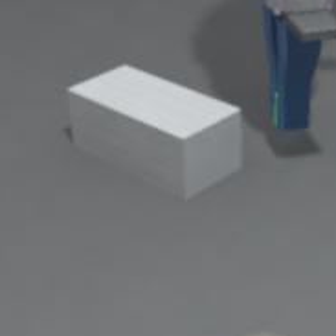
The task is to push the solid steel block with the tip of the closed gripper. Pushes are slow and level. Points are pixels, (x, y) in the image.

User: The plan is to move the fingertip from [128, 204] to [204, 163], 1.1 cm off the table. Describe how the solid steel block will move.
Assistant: It slides, and turns counterclockwise by about 30° (seen from above).
